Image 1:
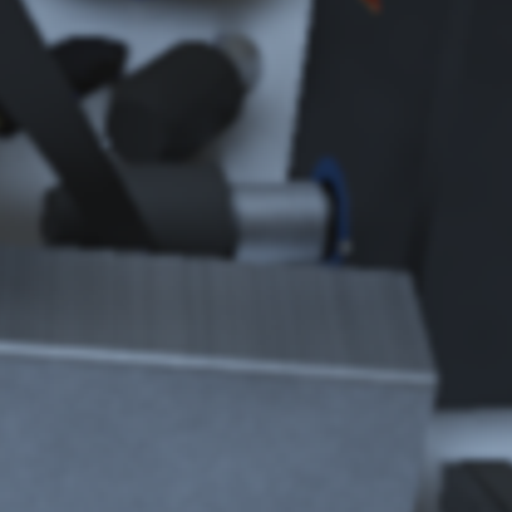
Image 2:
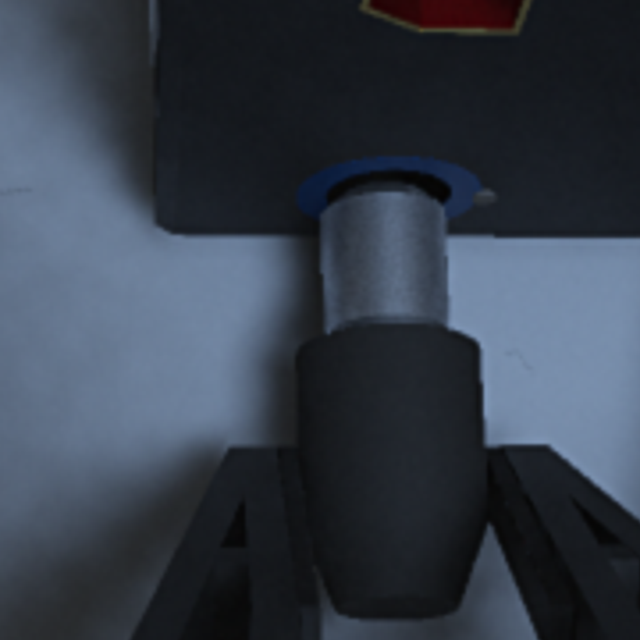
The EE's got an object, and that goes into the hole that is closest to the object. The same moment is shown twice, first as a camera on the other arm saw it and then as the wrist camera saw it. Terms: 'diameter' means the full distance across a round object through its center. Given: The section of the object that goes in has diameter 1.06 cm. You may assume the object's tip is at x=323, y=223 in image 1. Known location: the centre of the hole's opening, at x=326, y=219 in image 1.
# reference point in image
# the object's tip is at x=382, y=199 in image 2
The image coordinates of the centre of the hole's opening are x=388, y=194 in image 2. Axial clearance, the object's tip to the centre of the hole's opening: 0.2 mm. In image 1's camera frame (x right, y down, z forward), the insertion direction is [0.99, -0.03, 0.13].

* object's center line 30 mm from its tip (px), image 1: x=92, y=227
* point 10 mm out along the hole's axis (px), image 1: x=250, y=220
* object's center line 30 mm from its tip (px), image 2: x=394, y=539
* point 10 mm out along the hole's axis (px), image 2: x=392, y=304
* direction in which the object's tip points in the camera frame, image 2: [0.00, -0.95, 0.31]
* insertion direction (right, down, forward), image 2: [0.00, -0.95, 0.31]
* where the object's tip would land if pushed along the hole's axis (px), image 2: x=382, y=198
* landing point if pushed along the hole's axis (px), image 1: x=325, y=223
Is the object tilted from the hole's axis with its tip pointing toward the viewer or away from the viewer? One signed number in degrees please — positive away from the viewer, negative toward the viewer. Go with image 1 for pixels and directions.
0
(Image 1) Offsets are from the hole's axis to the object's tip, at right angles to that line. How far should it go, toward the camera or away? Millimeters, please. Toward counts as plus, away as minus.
+0.7 mm
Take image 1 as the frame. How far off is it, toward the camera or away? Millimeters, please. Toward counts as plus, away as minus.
-0.7 mm
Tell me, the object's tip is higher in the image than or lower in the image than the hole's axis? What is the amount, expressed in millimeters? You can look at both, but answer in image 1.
lower, 0.5 mm
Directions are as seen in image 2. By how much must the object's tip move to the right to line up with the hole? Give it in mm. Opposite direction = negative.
0.5
